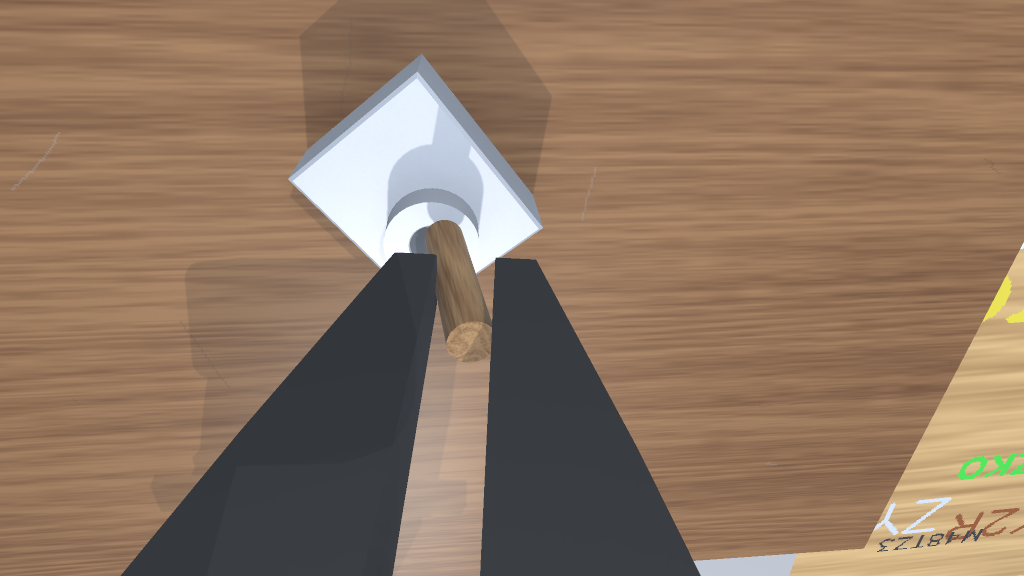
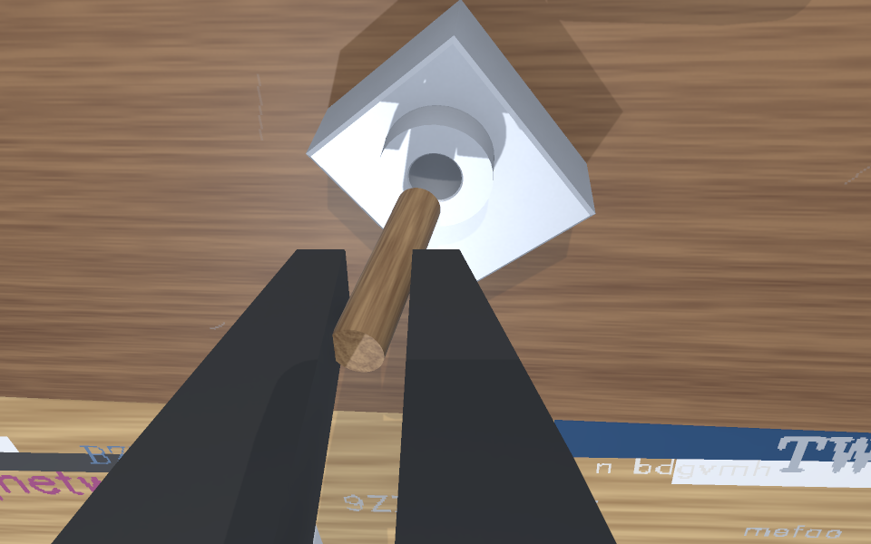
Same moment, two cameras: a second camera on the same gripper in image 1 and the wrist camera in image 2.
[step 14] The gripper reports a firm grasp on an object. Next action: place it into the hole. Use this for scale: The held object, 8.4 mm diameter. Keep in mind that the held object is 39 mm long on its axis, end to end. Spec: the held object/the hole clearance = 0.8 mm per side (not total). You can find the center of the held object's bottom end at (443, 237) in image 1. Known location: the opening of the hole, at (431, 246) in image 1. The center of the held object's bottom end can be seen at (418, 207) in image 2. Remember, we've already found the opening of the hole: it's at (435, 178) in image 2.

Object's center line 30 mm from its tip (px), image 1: (463, 312)
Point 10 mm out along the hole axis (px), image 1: (430, 267)
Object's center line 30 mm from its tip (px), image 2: (373, 311)
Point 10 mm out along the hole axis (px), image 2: (430, 207)
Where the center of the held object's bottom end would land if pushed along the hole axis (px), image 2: (420, 196)
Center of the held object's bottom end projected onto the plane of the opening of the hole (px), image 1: (444, 230)
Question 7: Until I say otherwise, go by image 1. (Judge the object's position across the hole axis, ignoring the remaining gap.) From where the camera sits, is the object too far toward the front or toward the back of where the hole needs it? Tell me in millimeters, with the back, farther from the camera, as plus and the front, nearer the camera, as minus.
-4.3 mm
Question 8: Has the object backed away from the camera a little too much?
No
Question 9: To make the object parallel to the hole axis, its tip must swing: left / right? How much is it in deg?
Right, 7°
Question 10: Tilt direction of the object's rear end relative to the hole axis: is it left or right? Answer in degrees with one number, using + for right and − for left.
7
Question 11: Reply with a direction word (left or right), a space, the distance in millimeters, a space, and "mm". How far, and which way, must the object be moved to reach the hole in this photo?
left 2.6 mm
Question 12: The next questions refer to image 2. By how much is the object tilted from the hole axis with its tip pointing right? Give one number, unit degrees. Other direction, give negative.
7
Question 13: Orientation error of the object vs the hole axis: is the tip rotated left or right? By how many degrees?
Right, 7°
